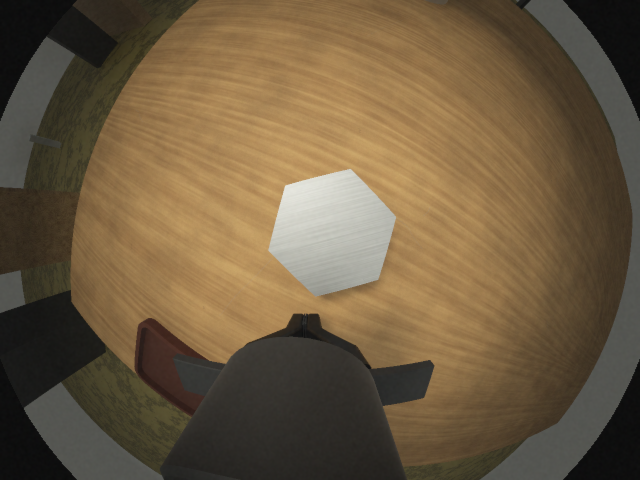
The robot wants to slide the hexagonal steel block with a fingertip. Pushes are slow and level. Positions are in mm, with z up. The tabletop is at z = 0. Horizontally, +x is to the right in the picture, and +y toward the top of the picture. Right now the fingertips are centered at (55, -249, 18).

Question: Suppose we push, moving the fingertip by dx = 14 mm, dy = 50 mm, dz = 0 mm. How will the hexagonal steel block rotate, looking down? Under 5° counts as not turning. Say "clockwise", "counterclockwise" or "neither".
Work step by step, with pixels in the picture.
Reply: The push goes from (306, 326) to (326, 259).
In the picture, it goes mostly up.
The center of mass is at (332, 232).
The push's line passes through the center of mass.
Pushing up, through the center of mass, slides it with almost no turn.
Answer: neither

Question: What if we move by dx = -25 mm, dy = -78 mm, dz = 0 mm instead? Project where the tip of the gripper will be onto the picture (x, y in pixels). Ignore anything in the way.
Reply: (281, 398)

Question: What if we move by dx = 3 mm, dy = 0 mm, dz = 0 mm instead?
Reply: (310, 326)
